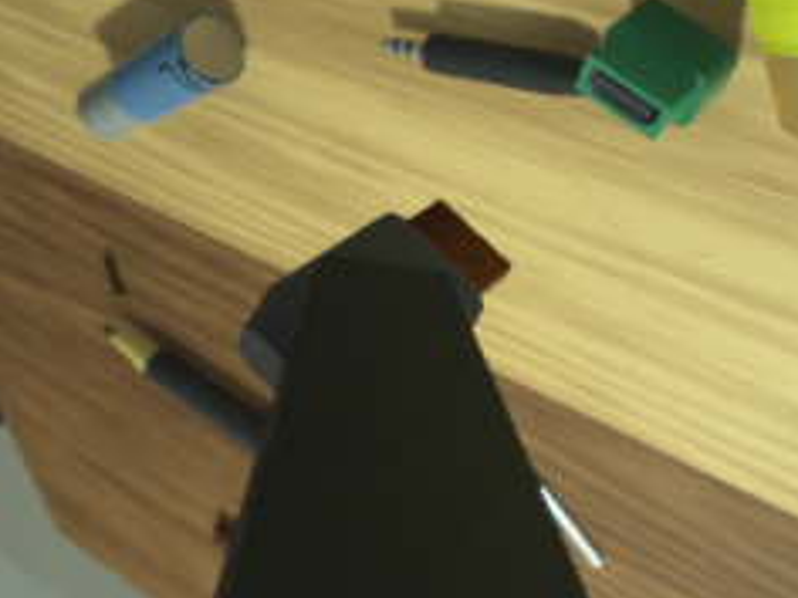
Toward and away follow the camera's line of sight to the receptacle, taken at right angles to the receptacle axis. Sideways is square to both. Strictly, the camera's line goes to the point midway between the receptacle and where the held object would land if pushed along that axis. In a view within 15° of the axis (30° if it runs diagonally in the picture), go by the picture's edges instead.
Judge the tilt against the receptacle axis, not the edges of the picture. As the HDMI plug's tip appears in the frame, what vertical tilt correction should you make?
Tip tilted up

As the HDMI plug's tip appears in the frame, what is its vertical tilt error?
Tip tilted down

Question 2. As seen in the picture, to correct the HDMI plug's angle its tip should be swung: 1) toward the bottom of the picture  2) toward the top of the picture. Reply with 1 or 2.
2

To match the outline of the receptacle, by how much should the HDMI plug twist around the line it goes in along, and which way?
Anticlockwise, 6°.

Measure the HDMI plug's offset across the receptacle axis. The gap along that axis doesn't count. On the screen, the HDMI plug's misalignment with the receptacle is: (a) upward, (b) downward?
(b) downward
